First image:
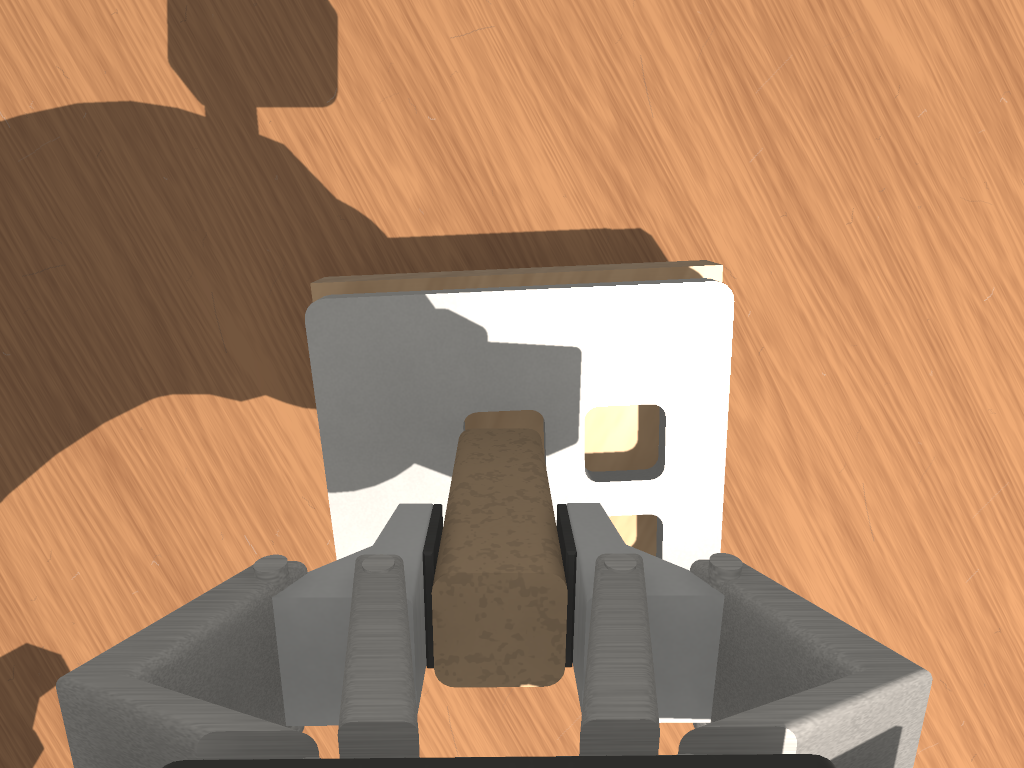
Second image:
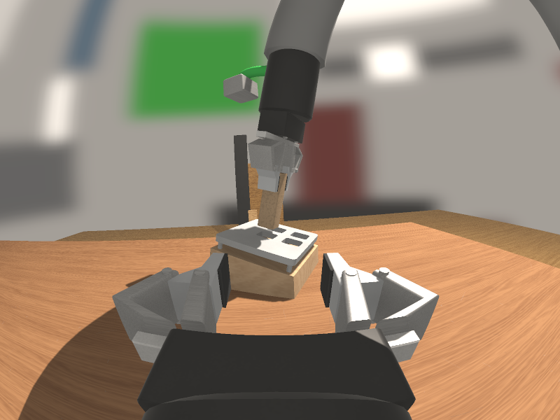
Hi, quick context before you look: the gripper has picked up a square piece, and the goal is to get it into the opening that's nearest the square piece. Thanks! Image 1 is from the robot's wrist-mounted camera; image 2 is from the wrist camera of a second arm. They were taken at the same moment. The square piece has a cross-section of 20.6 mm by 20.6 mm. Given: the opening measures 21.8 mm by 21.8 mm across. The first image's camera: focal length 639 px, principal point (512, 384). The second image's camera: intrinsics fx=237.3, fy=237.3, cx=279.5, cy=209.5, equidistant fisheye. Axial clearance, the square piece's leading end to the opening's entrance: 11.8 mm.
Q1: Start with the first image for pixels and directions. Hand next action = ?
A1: Turn the square piece 3 degrees anticlockwise, as seen from its back end. Move the square piece 1.4 mm to the right. Then push it straight in.
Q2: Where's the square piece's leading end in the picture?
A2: (499, 467)
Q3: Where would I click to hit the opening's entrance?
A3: (505, 449)
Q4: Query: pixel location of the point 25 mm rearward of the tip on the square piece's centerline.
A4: (499, 514)
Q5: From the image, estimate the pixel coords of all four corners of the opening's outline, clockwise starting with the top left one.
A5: (462, 412), (544, 409), (546, 484), (467, 488)
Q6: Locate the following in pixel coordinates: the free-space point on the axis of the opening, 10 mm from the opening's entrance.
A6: (505, 464)
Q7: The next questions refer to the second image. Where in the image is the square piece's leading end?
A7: (268, 225)
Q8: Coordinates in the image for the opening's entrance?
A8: (267, 235)
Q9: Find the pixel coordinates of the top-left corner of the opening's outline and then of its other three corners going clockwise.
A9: (255, 234), (262, 230), (278, 235), (271, 239)
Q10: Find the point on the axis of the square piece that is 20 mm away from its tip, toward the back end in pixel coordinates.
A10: (270, 209)
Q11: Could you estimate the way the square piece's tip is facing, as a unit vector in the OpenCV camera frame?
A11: [-0.16, 0.97, 0.20]
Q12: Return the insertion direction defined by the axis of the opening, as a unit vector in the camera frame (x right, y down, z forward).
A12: [-0.16, 0.97, 0.20]
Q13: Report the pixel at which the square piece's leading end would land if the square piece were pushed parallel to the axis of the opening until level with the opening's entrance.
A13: (266, 235)
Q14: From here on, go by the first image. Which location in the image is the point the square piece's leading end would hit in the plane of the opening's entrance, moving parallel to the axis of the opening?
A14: (499, 449)
